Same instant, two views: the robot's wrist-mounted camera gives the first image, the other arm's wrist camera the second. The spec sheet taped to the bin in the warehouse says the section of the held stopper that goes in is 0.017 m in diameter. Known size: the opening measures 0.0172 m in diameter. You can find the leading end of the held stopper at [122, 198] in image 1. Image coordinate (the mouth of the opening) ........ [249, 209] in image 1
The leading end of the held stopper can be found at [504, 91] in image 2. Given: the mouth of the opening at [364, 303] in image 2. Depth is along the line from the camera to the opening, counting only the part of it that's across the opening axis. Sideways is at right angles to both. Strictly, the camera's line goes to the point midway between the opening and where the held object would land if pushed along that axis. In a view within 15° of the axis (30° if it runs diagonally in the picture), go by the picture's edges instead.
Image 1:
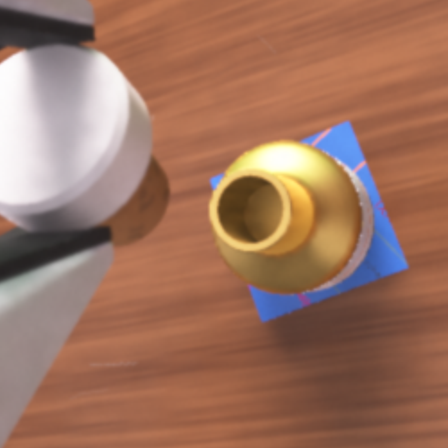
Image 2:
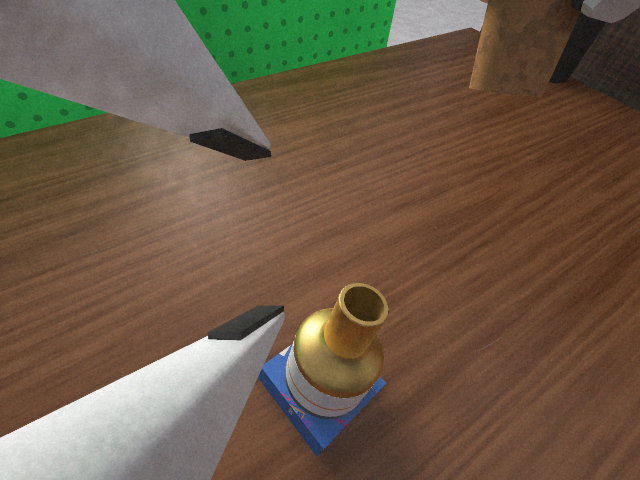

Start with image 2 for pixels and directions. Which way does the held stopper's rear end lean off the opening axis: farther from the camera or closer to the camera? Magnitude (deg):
10° farther
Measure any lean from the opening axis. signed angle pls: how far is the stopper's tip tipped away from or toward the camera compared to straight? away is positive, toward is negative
-10°
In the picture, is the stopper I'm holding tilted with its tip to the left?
No
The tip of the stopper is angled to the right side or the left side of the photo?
It is angled to the right side.
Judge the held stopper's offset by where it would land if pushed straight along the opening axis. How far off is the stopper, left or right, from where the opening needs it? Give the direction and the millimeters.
4.8 mm right
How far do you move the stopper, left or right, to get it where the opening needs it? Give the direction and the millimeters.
4.8 mm left
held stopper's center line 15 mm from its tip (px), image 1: [79, 160]
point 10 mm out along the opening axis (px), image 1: [239, 207]
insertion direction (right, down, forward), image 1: [0.30, 0.12, 0.95]
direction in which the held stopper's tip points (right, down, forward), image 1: [0.30, 0.39, 0.87]
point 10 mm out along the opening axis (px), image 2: [372, 288]
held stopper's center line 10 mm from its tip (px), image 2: [521, 40]
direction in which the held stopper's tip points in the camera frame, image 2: [-0.09, 0.87, 0.49]
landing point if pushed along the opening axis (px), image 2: [375, 308]
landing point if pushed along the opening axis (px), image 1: [263, 222]
